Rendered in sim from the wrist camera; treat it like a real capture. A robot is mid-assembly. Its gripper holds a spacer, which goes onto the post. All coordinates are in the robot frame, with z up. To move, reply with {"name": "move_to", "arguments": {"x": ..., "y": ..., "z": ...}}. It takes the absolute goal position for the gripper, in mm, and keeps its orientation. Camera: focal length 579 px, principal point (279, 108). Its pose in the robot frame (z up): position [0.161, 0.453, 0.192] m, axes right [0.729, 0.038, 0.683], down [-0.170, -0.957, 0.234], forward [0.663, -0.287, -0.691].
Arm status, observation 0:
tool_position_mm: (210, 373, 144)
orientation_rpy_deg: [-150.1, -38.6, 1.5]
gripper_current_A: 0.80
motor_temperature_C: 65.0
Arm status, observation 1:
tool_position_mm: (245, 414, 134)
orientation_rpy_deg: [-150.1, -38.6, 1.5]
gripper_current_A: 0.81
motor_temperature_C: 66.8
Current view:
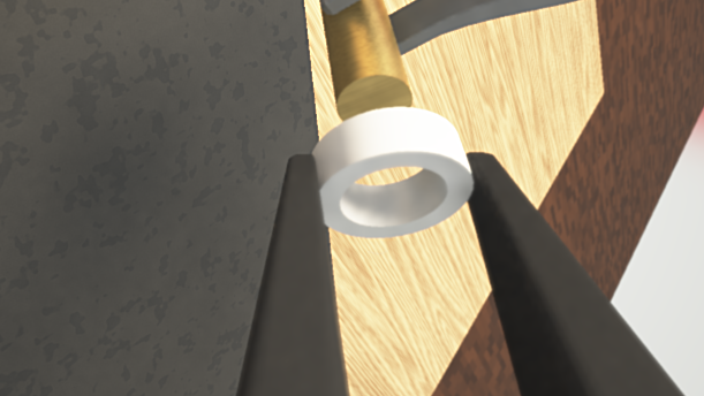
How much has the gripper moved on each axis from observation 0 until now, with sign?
(35, 41, -10)
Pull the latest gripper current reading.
0.81 A
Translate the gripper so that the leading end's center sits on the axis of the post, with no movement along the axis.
{"name": "move_to", "arguments": {"x": 244, "y": 416, "z": 135}}
